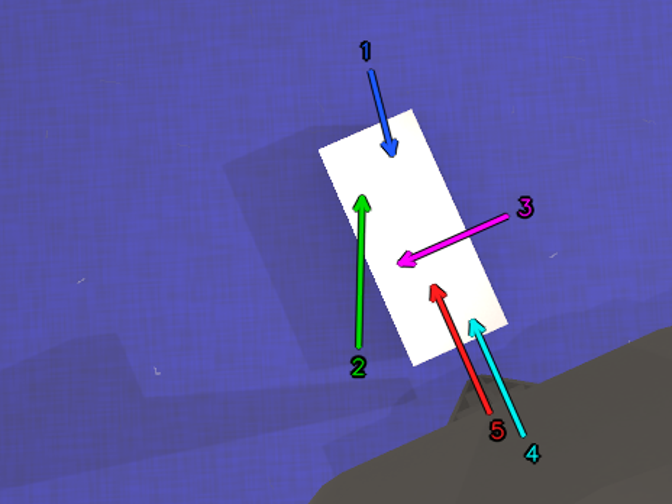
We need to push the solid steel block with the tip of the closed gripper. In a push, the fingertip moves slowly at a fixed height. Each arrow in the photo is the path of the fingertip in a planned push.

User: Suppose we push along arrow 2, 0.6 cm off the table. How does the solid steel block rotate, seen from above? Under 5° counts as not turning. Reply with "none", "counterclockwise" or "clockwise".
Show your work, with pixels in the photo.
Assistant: The push goes from [358, 346] to [362, 197].
In the photo, it goes mostly up.
The center of mass is at [411, 237].
The push's line passes left of the center of mass.
Pushing up, left of the center of mass, turns it clockwise.
Answer: clockwise
